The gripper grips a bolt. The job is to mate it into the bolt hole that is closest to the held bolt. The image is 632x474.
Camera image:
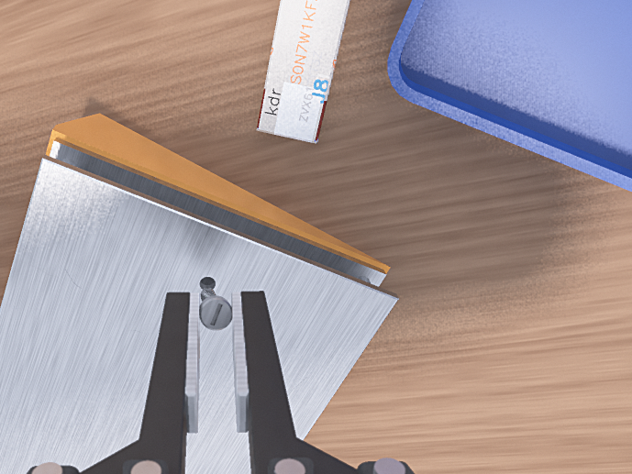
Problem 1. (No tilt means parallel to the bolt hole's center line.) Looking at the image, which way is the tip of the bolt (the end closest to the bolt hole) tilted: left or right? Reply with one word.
left

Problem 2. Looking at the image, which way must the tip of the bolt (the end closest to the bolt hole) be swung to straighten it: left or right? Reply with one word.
right

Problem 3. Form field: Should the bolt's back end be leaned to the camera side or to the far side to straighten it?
The back end should be leaned 19° to the far side.

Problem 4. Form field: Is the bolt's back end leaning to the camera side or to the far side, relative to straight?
The back end leans 19° to the camera side.

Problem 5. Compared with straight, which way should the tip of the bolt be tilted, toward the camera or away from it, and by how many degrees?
Toward the camera, 19°

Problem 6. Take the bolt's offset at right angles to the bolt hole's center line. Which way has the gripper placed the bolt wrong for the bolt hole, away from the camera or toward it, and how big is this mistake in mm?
Toward the camera, 2.6 mm.

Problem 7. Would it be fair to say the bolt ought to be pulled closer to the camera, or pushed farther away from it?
pushed
